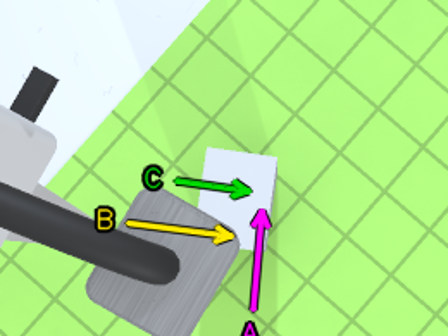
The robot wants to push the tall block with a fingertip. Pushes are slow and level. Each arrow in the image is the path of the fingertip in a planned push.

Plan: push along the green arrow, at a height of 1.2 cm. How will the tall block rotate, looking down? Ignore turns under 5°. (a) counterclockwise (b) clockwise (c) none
b
